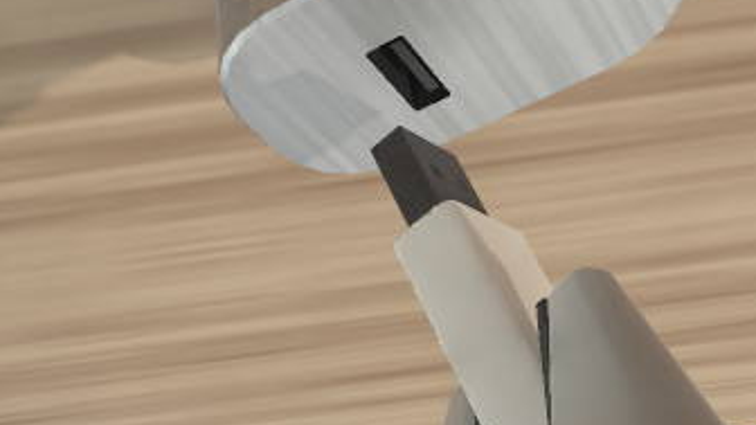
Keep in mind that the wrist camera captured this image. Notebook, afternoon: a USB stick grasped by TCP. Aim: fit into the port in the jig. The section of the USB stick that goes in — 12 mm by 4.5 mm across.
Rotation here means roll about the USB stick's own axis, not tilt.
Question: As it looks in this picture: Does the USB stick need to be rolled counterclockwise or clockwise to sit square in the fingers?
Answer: counterclockwise
